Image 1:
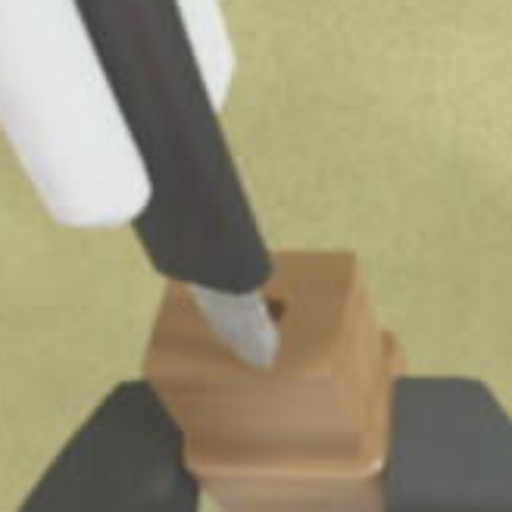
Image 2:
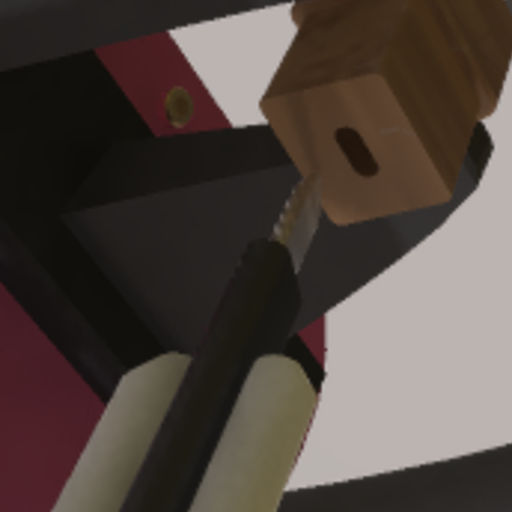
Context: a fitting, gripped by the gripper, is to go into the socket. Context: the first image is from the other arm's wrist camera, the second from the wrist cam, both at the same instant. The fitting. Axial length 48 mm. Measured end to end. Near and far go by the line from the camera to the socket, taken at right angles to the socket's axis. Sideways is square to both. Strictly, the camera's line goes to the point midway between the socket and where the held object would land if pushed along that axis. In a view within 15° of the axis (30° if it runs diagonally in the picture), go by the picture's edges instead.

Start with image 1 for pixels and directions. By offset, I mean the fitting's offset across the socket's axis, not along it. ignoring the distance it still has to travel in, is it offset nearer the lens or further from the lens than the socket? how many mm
nearer the lens, 5 mm

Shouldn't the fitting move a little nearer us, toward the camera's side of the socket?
No

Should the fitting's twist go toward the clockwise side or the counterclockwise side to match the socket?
counterclockwise
